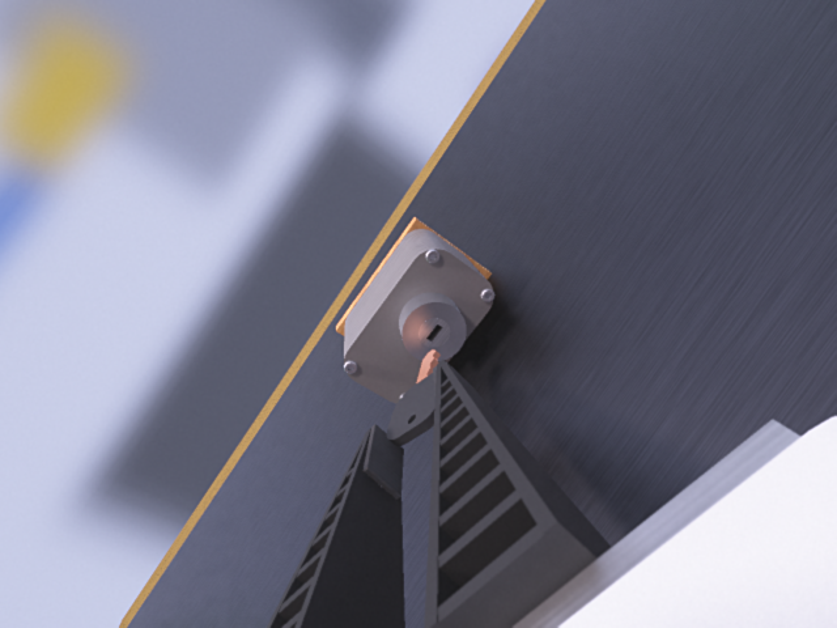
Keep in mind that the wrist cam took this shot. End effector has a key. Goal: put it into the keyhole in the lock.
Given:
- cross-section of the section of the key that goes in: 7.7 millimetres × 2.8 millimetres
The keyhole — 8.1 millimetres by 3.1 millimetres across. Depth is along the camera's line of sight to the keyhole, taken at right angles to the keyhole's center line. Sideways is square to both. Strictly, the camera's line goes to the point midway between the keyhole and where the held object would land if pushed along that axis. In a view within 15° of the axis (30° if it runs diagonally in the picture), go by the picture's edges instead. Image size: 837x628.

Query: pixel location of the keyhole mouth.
[434, 332]

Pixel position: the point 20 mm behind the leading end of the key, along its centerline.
[425, 383]

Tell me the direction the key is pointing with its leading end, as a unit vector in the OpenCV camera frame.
[0.16, -0.50, 0.85]

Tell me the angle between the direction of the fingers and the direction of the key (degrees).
19

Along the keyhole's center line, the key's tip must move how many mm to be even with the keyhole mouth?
9.5 mm

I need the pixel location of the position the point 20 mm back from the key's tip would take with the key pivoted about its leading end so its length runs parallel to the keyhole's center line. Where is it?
[441, 376]

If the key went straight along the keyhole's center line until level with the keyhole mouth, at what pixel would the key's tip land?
[429, 344]

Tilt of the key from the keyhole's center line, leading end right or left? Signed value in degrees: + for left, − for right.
-19

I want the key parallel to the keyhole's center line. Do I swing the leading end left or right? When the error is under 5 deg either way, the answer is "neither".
left

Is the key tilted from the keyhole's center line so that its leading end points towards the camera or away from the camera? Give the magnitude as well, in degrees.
4 deg towards

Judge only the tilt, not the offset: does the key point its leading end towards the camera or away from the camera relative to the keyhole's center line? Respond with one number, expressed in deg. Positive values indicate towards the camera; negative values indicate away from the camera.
4

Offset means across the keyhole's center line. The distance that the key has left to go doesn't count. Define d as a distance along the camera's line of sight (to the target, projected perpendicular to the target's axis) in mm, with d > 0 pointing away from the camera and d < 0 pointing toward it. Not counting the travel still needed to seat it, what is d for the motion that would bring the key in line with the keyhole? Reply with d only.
-4.0

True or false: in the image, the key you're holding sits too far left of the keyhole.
True

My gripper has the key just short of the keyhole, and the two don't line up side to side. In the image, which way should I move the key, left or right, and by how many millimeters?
Right, 3.8 mm

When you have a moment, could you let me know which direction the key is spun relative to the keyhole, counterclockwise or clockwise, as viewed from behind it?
Clockwise
